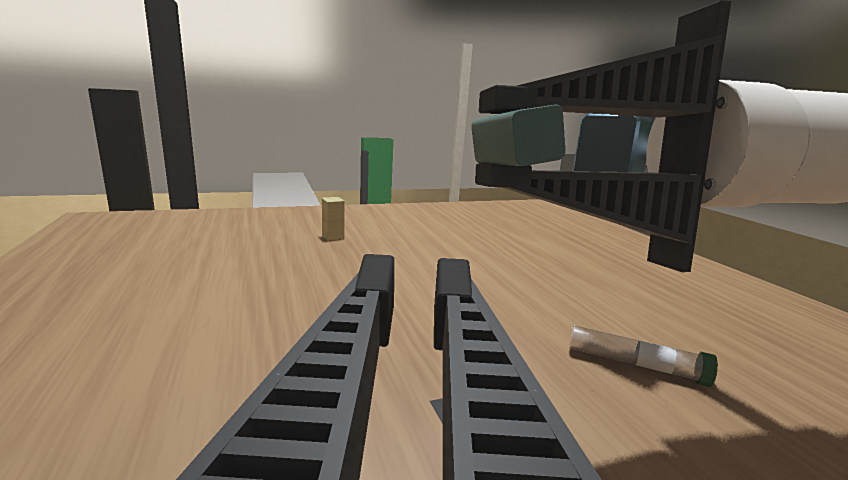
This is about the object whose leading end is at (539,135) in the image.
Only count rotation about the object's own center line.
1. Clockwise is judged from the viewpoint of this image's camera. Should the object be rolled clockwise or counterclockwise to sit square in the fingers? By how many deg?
clockwise, 10.2 deg
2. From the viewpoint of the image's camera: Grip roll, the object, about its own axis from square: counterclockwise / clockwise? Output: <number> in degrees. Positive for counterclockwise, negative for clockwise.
10.2
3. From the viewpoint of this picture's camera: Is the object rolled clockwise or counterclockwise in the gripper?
counterclockwise
